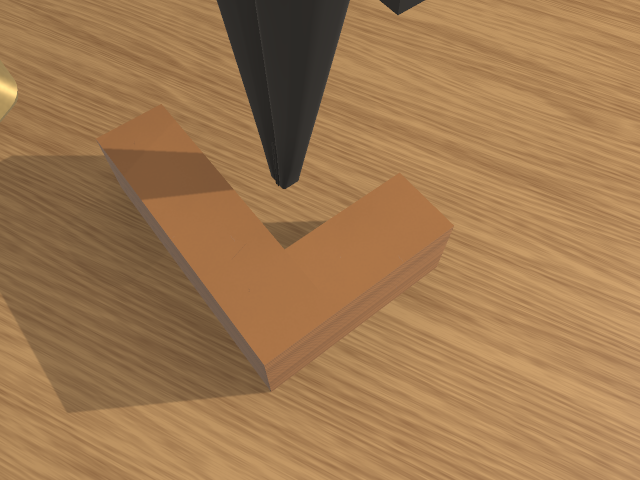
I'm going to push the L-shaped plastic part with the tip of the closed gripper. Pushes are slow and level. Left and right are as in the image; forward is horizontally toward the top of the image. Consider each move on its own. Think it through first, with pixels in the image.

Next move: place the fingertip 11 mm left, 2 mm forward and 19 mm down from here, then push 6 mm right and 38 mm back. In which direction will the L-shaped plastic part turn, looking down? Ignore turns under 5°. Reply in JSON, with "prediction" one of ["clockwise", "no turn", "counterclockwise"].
Center of mass: [262, 246]
Path: [261, 201] to [271, 282]
Looking along the push, its line passes 2 mm left of the center of mass.
That leaves almost no lever to turn it.
Answer: {"prediction": "no turn"}

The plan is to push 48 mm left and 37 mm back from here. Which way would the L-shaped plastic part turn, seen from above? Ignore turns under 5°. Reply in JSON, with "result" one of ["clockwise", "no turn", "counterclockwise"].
Center of mass: [262, 246]
Path: [285, 179] to [149, 264]
Looking along the push, its line passes 14 mm right of the center of mass.
Pushing on the right turns it counterclockwise.
Answer: {"result": "counterclockwise"}

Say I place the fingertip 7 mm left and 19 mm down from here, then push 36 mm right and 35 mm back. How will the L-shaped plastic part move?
Center of mass: [262, 246]
Path: [270, 205] to [358, 280]
Looking along the push, its line passes 19 mm left of the center of mass.
Pushing on the left turns it clockwise.
Answer: It slides, and turns clockwise by about 10° (seen from above).

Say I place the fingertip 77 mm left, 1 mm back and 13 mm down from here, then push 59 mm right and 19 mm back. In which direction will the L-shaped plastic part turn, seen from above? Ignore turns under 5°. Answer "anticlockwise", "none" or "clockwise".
Center of mass: [262, 246]
Path: [97, 199] to [238, 240]
Looking along the push, its line passes 1 mm left of the center of mass.
The fingertip meets that side 56° from head-on, so it slides along it, and the force ends up left of the center of mass.
That turns it clockwise.
Answer: clockwise

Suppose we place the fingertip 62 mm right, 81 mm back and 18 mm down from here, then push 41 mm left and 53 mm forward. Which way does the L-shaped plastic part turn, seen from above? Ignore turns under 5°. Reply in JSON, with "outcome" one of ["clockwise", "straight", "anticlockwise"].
Center of mass: [262, 246]
Path: [456, 402] to [337, 265]
Looking along the push, its line passes 20 mm right of the center of mass.
Pushing on the right turns it counterclockwise.
Answer: {"outcome": "anticlockwise"}
